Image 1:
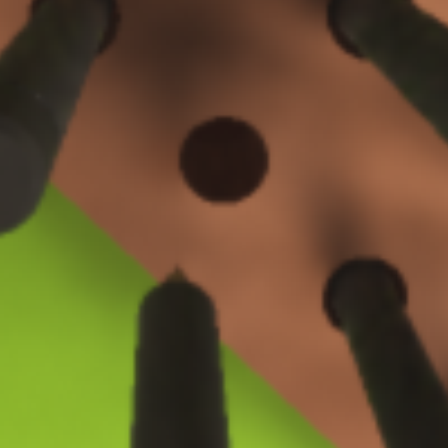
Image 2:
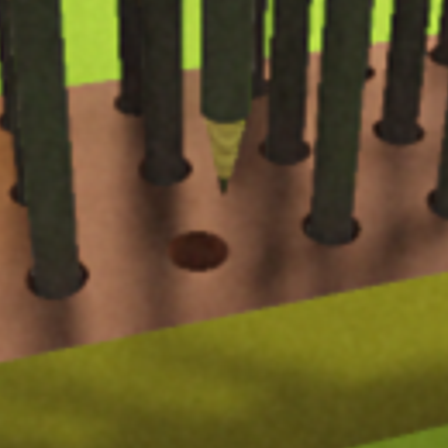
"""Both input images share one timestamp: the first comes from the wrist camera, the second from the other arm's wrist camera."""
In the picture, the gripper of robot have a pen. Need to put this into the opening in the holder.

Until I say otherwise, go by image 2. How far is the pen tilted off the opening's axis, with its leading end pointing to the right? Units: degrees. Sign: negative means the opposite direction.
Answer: 0

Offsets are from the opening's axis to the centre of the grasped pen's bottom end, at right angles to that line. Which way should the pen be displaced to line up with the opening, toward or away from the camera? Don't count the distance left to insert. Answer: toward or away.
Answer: away

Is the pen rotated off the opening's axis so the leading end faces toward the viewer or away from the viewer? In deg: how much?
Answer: 0°

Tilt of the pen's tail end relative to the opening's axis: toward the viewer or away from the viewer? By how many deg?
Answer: 0°

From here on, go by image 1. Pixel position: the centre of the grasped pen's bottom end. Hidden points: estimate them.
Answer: (176, 270)

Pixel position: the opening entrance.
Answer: (224, 160)

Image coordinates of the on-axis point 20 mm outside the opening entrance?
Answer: (229, 192)

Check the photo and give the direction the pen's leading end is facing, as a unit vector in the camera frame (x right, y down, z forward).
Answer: [-0.01, -0.35, 0.94]

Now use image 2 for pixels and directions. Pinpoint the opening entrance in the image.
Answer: (198, 251)

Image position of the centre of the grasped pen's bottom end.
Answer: (223, 193)

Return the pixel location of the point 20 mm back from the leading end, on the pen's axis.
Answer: (225, 107)

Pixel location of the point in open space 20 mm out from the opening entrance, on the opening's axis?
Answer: (198, 175)

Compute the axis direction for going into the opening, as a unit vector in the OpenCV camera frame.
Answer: [0.00, 0.89, 0.46]

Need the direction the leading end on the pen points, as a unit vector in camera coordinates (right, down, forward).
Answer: [-0.01, 0.89, 0.46]

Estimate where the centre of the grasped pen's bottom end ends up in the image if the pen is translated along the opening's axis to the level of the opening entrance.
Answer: (222, 287)

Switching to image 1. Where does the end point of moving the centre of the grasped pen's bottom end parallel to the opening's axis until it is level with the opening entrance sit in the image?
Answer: (175, 224)
